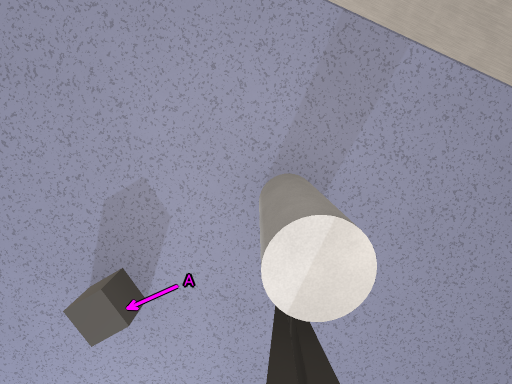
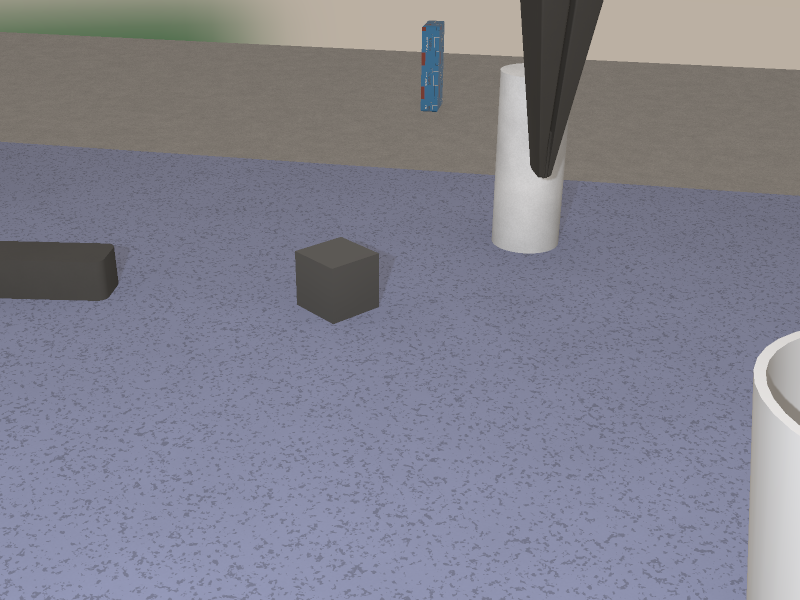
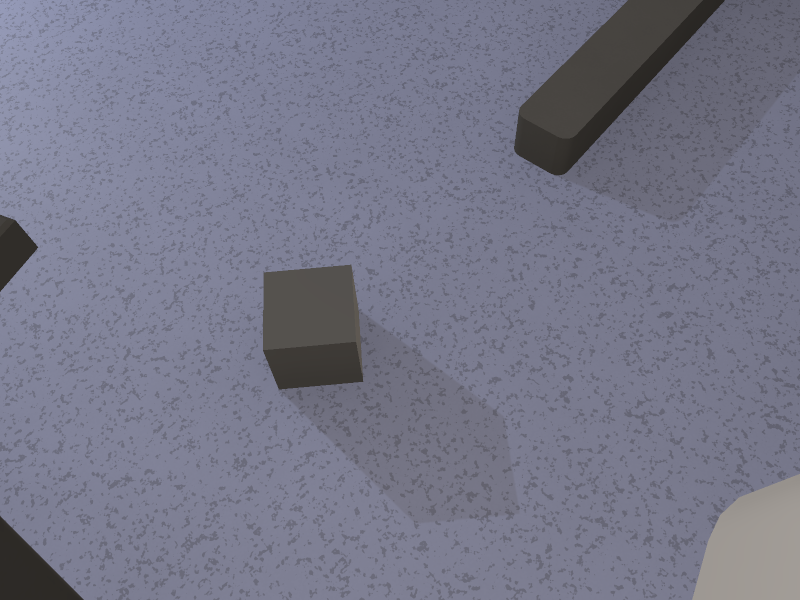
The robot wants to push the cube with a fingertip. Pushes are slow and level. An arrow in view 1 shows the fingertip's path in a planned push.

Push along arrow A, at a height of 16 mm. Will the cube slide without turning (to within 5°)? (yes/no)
no
